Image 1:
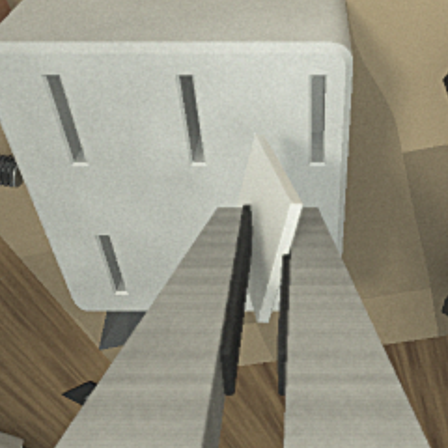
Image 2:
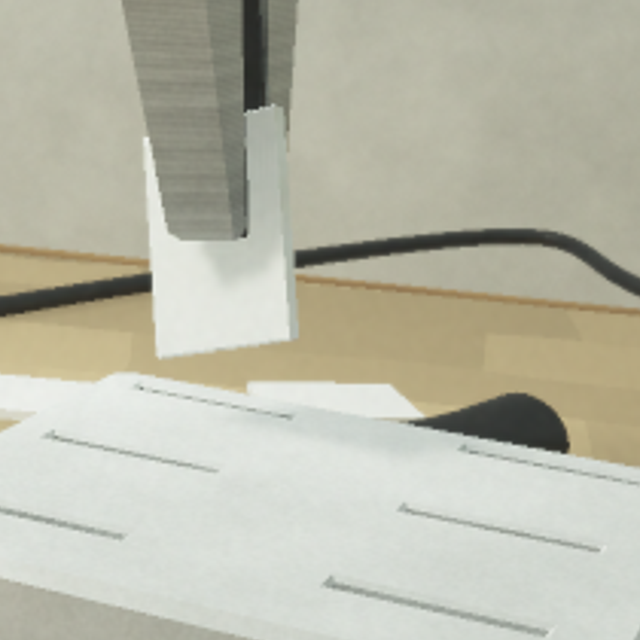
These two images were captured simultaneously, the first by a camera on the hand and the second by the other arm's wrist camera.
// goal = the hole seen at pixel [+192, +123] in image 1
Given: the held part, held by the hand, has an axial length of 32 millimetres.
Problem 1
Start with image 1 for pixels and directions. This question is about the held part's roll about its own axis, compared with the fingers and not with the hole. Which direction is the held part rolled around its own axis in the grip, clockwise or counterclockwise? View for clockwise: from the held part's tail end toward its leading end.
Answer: Clockwise

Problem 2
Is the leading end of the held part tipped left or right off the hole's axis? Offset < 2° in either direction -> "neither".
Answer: Left

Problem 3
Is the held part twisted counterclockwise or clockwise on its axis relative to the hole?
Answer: Clockwise

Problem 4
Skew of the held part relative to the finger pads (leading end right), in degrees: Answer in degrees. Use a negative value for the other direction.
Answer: -16

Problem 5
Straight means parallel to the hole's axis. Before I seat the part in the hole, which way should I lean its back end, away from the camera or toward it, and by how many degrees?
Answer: Away from the camera, by 19 degrees.

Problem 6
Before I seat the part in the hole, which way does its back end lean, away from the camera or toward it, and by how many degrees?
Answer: Toward the camera, by 19 degrees.

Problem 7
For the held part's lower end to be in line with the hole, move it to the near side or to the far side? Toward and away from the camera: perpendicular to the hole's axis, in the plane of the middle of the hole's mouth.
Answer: Near side

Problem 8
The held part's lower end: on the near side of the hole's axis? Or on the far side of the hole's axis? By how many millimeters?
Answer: Far side, 4.0 mm

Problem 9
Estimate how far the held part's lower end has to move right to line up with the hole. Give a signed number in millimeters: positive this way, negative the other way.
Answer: -14.7

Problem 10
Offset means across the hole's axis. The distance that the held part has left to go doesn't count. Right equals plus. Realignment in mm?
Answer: -14.7 mm
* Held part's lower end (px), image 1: (246, 183)
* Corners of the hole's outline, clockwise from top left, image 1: (178, 77), (192, 77), (204, 163), (192, 163)
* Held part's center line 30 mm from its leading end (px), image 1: (277, 259)
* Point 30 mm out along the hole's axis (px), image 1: (166, 216)
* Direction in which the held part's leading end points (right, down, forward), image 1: [-0.27, -0.36, 0.89]
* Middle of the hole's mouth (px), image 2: (132, 450)
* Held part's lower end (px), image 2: (225, 348)
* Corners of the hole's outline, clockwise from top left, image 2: (46, 436), (55, 431), (220, 464), (211, 470)
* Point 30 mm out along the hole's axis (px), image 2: (146, 234)
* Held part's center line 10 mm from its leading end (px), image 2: (221, 277)
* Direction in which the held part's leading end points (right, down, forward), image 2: [0.06, 1.00, -0.07]
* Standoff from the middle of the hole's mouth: 12.7 mm
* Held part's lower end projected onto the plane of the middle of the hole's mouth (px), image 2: (219, 435)
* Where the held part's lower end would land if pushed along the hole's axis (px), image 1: (251, 147)

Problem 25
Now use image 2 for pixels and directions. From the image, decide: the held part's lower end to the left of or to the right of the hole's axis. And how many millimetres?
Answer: Right, 11.9 mm

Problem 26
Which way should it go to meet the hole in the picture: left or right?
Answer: Left
